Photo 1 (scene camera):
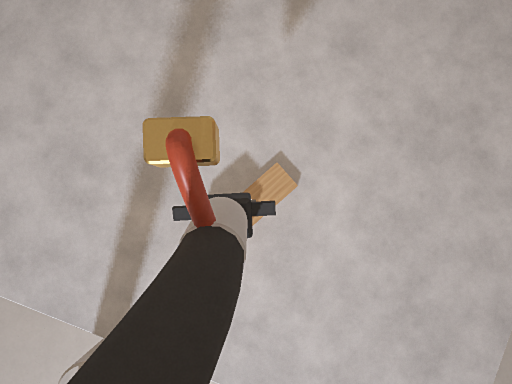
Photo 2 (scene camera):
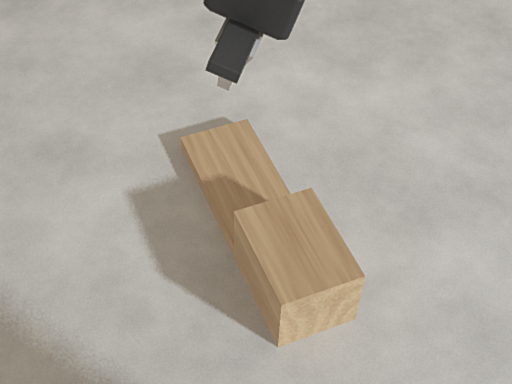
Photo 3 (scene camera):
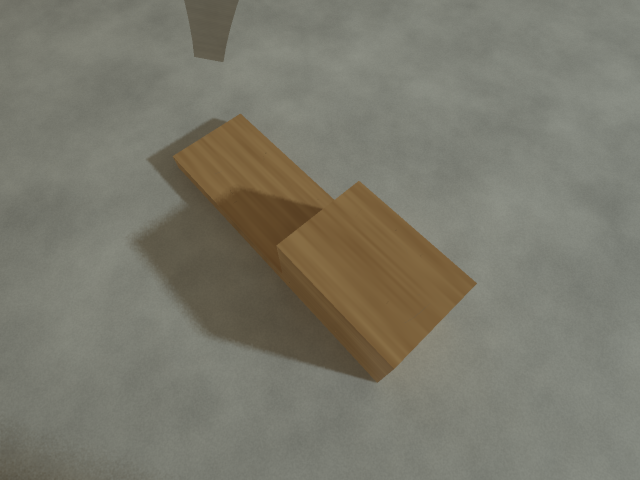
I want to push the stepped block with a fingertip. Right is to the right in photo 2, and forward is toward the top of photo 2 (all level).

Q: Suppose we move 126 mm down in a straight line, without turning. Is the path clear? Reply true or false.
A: false
